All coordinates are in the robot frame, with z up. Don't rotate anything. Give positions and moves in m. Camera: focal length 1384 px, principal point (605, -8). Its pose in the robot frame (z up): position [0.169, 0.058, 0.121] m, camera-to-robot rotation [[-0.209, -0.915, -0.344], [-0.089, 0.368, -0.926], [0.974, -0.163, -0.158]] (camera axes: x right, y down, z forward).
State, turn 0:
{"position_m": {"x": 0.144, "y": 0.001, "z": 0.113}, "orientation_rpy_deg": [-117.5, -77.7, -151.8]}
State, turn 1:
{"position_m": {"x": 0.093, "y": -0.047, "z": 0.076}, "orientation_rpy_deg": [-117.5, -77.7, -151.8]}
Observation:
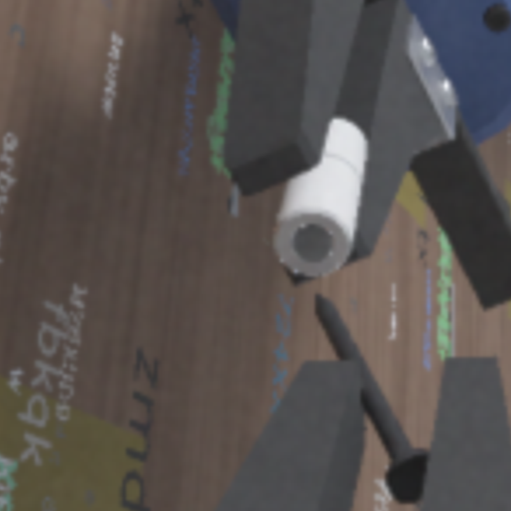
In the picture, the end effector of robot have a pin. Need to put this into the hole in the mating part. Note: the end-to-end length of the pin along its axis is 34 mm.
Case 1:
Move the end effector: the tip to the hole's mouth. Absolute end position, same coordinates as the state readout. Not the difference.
{"x": 0.098, "y": -0.049, "z": 0.077}
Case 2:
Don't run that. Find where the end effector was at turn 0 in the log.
{"x": 0.144, "y": 0.001, "z": 0.113}
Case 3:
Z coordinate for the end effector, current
0.076 m
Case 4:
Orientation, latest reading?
[-117.5, -77.7, -151.8]
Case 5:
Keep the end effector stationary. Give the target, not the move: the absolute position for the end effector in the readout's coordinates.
{"x": 0.093, "y": -0.047, "z": 0.076}
